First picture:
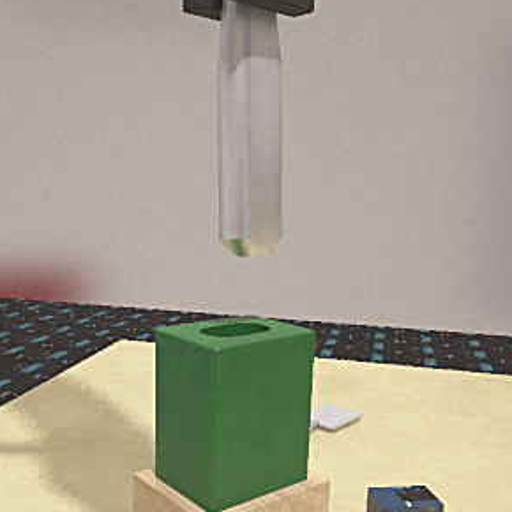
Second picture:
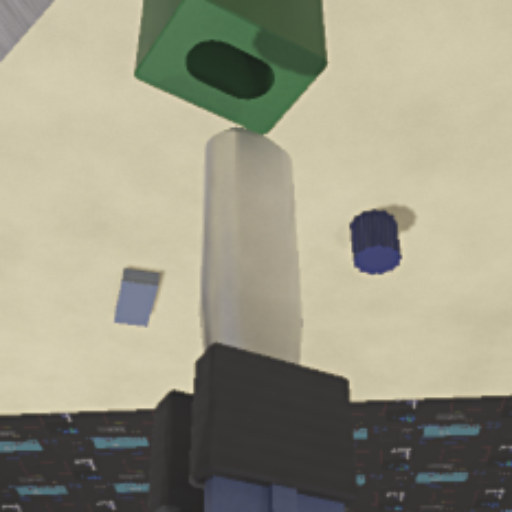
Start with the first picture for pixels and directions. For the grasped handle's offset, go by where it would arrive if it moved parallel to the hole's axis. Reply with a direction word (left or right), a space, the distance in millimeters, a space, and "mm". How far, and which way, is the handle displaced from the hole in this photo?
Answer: right 3 mm
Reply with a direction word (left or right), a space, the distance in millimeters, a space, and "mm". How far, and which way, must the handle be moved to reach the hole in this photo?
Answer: left 3 mm
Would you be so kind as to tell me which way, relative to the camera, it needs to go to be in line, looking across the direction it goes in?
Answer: Toward the camera
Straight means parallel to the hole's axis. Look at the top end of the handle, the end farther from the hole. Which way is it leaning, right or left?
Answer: Left
